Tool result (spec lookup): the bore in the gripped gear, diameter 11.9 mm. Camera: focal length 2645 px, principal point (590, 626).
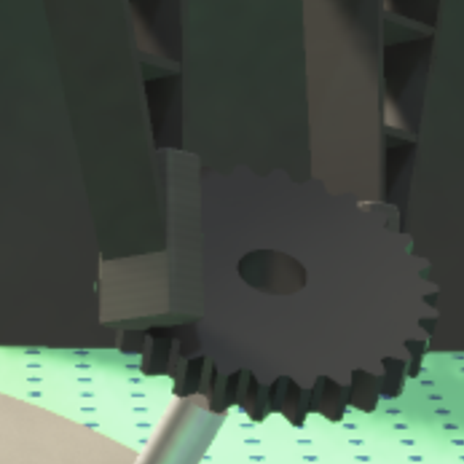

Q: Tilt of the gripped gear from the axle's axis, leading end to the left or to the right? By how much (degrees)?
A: 14° right

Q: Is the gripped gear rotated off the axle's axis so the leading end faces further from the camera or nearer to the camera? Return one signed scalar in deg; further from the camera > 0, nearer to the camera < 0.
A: 25
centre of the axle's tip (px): (204, 399)
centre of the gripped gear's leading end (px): (264, 309)
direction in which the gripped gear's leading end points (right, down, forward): [-0.25, 0.67, 0.69]
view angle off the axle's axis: 72°
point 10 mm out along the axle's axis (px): (232, 352)
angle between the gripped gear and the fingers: 51°
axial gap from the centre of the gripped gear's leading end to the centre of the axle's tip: 19 mm
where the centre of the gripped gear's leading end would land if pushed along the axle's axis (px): (211, 400)
